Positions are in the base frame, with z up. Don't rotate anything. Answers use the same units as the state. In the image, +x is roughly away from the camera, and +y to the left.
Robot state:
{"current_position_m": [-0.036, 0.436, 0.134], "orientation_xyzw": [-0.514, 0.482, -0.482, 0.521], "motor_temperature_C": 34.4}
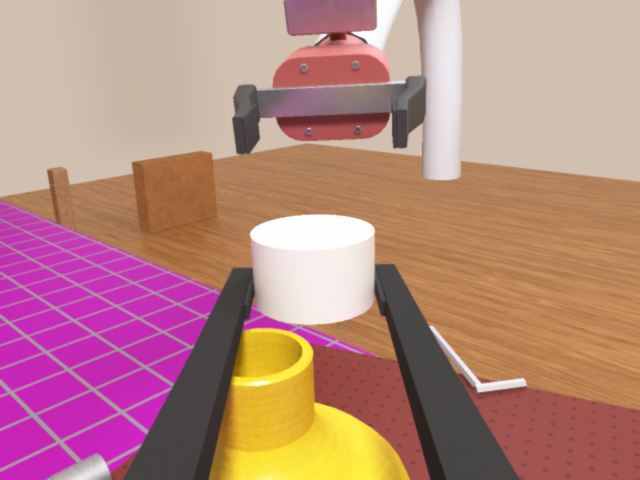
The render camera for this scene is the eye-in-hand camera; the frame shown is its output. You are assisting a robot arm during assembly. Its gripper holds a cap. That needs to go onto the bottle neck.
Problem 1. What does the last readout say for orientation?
[-0.514, 0.482, -0.482, 0.521]
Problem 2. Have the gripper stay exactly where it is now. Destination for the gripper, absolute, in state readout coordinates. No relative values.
[-0.036, 0.436, 0.134]
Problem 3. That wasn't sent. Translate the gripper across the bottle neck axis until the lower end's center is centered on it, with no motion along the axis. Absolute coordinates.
[-0.061, 0.448, 0.134]
